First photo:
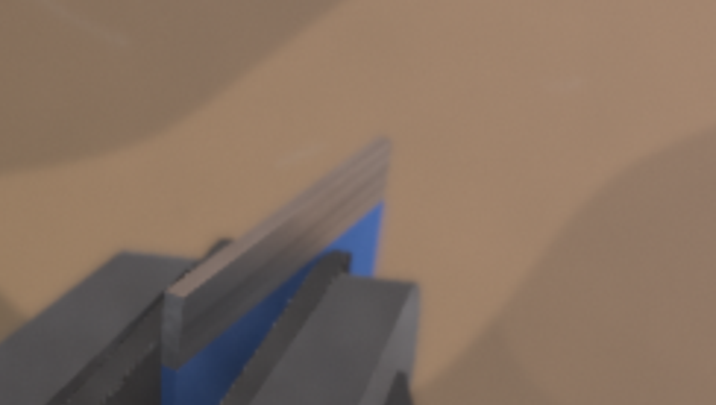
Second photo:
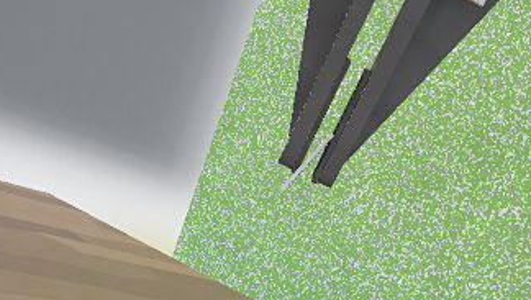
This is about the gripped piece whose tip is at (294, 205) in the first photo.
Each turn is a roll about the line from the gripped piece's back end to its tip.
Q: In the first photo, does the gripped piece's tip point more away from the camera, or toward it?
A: toward
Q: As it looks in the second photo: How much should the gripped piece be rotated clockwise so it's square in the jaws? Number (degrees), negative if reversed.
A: -16.7
